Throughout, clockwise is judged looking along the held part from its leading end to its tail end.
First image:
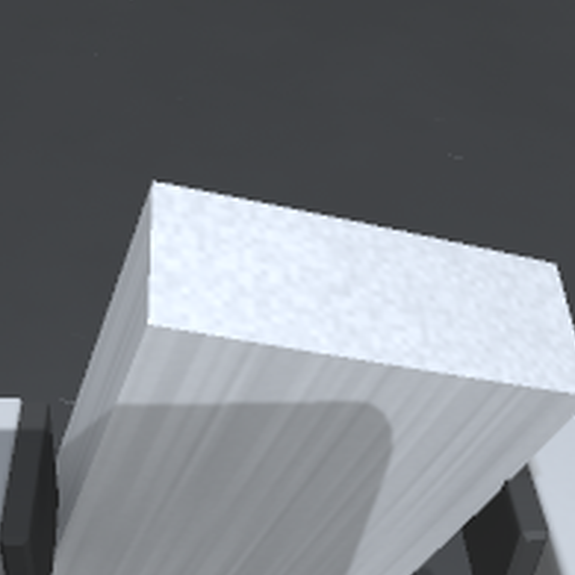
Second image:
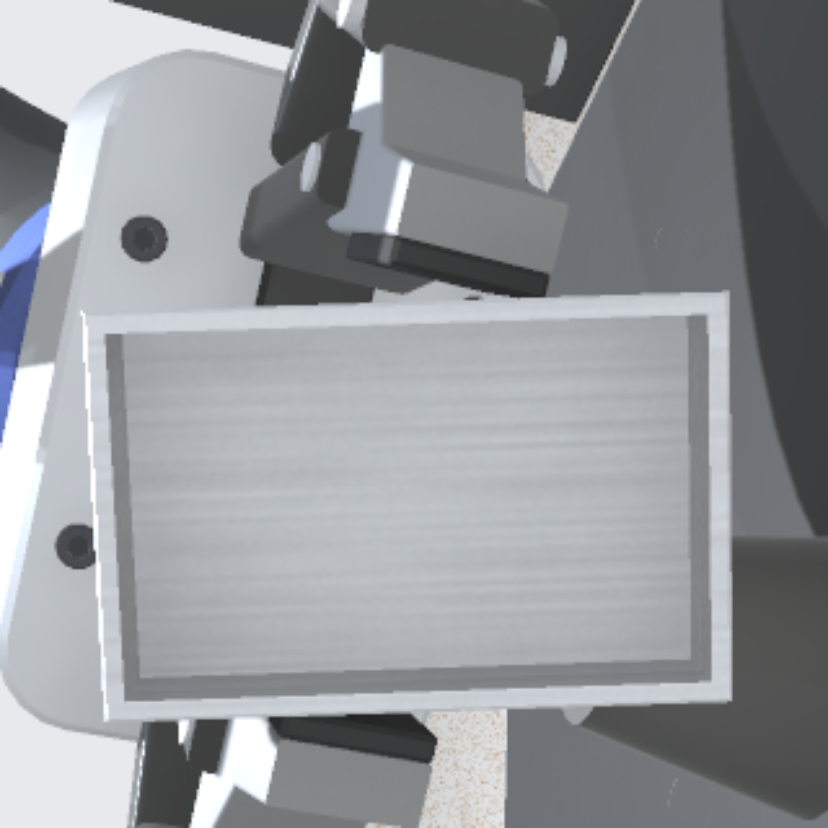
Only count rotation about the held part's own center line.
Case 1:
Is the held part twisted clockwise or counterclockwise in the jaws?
Counterclockwise
